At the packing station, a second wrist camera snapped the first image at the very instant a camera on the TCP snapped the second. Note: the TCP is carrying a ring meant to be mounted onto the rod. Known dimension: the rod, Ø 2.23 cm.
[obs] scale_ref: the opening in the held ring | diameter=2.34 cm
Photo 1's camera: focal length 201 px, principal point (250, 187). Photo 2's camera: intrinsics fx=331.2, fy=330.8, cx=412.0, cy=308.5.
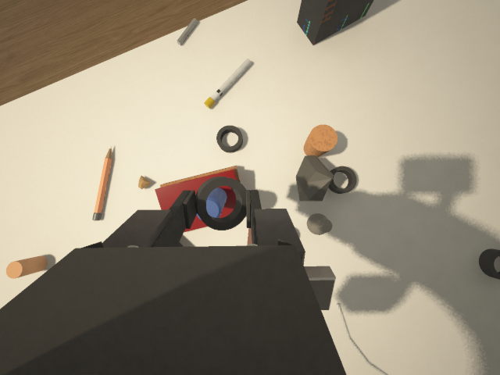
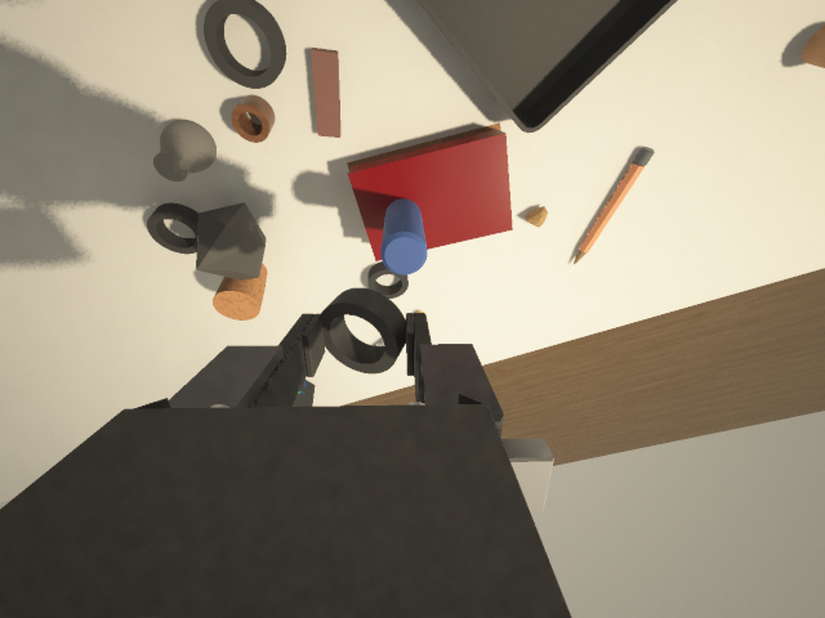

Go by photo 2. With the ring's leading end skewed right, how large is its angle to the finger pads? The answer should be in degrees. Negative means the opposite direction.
21

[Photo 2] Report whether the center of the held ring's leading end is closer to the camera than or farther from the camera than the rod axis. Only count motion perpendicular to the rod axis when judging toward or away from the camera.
farther

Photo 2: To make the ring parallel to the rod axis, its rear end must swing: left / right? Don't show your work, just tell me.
right

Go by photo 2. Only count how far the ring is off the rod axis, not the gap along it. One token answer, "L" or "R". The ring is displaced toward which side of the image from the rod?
L

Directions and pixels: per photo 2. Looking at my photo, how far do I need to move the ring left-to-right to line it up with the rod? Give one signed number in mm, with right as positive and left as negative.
+13 mm

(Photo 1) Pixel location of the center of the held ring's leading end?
(220, 201)

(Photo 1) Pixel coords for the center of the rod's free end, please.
(208, 210)

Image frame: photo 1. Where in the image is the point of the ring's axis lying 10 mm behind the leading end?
(224, 203)

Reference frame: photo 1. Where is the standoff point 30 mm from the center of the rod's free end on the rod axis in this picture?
(200, 221)

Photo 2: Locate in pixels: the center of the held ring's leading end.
(369, 323)

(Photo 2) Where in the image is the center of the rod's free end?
(404, 255)

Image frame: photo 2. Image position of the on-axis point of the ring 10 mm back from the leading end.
(358, 338)

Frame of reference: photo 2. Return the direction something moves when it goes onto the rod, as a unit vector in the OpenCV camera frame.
[-0.03, -0.54, 0.84]

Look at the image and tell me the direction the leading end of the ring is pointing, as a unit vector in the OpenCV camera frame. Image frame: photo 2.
[0.34, -0.53, 0.78]

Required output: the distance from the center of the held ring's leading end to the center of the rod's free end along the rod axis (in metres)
0.033 m

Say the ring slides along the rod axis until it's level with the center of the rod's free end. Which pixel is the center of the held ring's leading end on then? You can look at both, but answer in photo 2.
(375, 284)

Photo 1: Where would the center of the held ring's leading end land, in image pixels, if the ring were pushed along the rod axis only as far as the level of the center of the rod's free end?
(224, 192)
